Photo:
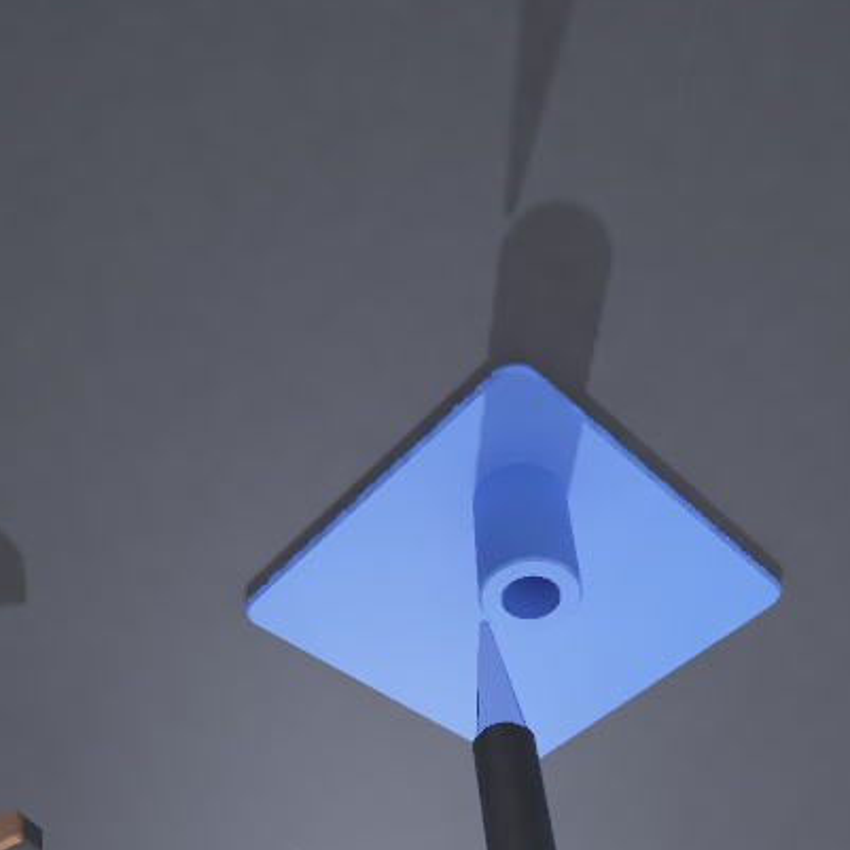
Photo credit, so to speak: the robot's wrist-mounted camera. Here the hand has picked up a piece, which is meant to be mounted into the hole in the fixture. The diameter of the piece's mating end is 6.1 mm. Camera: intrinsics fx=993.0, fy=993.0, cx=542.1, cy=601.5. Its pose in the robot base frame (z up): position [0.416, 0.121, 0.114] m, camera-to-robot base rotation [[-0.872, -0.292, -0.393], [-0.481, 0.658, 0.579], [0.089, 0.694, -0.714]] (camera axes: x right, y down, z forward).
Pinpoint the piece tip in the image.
(483, 623)
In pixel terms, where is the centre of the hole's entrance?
(531, 598)
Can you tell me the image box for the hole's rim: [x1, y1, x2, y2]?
[501, 575, 560, 619]
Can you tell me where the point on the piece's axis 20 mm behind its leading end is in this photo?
(506, 757)
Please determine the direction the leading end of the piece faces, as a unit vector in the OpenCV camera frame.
[-0.16, -0.75, 0.64]
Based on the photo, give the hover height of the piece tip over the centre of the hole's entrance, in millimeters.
3.5 mm
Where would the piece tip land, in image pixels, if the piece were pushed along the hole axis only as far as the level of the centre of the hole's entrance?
(482, 603)
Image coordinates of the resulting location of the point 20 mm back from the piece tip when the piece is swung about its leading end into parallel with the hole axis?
(492, 750)
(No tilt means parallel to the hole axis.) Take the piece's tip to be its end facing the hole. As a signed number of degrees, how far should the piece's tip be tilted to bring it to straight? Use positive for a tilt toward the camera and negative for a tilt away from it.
-5°
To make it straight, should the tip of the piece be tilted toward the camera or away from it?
The tip should be tilted 5° away from the camera.
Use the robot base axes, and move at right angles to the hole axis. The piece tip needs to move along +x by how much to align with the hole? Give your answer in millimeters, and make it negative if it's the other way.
-5.3
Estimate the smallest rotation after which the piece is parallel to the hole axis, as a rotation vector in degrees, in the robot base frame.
[2, 6, 0]
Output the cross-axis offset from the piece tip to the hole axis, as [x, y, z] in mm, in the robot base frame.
[-5.3, -3.4, 0.0]
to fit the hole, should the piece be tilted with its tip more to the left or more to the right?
right
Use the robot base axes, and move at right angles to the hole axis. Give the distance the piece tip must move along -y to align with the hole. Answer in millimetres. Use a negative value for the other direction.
3.4
